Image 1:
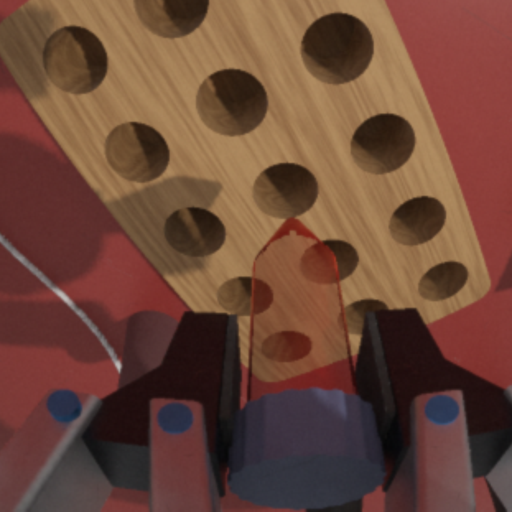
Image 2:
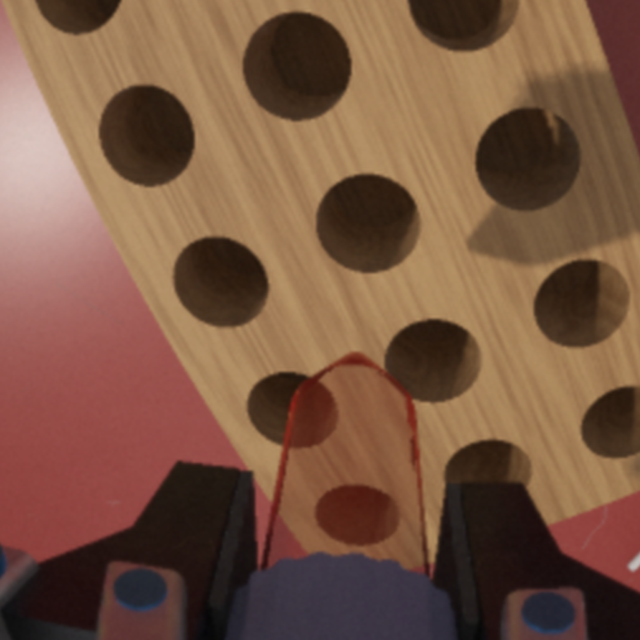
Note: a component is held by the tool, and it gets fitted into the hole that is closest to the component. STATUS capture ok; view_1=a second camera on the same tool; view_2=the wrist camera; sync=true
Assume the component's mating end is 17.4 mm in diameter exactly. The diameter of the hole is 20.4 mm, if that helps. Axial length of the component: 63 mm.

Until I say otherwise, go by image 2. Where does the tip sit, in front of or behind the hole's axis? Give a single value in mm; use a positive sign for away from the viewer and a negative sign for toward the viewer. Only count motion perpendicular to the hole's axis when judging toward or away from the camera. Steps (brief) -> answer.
Image 2: tip at (356, 363), hole at (368, 224)
Image 1: tip at (292, 224), hole at (285, 191)
Let g be the gap along the axis, d the offset away from image 2's camera, and s the offset to the right in image 2
s ≈ 1.4 mm
In image 2 it looks 21.8 mm out along the axis: 0.33 g + 0.94 d - 0.01 s = 21.8
In image 1 it looks 8.0 mm out along the axis: 0.53 g - 0.84 d - 0.15 s = 8.0
Solving: g = 33.6 mm, d = 11.4 mm
=> 11.4
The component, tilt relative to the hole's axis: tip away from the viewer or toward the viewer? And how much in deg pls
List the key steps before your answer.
Tip at (356, 363)
50 mm back along its center line: (344, 606)
If it were straight, that would be at (326, 608)
The difference has a component of 4.2 px toward the viewer
At about 6.22 px/mm, that's 4.2 / 6.22 = 0.7 mm
Its tail end leans asin(0.7 / 50) = 1° that way, so its tip points away from the viewer
=> 1° away
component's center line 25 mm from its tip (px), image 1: (296, 300)
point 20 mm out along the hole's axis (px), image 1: (289, 230)
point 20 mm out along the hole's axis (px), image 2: (361, 264)
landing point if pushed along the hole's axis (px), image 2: (367, 278)
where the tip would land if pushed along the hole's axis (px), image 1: (284, 159)
